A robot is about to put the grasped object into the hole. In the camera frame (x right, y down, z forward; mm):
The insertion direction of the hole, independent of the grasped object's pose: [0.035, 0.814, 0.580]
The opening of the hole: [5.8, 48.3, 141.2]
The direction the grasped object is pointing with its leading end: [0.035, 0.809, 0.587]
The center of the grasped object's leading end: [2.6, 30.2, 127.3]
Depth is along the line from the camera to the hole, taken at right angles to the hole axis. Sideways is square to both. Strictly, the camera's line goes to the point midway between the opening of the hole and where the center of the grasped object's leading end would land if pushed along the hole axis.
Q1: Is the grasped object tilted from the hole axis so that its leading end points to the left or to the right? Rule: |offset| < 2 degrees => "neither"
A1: neither

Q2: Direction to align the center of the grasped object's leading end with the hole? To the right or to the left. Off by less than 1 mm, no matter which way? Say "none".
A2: Right

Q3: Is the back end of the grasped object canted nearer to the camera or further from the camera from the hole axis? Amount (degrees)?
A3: 0 degrees

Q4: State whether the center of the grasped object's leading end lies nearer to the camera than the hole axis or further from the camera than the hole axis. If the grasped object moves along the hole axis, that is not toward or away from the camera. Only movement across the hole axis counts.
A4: Nearer
